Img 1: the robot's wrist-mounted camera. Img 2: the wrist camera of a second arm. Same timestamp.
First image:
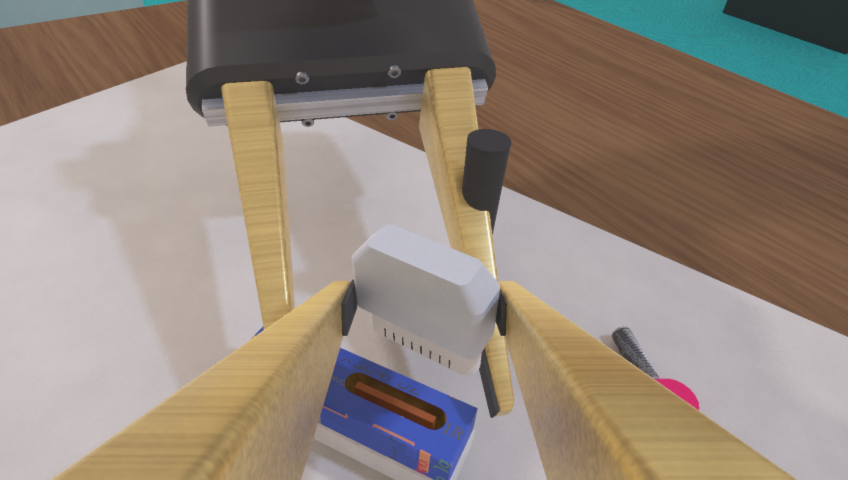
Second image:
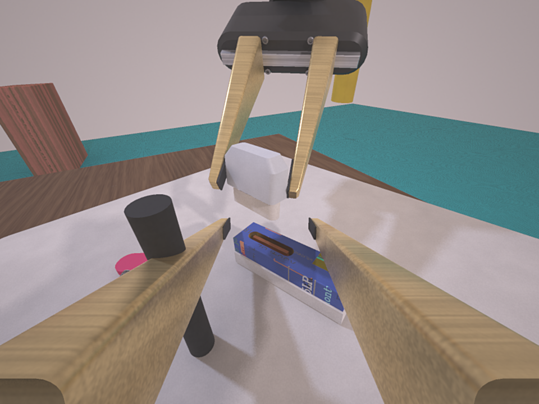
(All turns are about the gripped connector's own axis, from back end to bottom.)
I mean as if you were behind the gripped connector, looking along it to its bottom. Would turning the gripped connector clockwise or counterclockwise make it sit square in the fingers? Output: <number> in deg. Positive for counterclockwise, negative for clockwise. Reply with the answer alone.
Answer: 31
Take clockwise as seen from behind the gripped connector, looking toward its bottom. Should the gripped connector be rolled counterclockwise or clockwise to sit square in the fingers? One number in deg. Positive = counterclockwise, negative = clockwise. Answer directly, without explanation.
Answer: 31
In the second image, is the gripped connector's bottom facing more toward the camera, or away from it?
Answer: Away
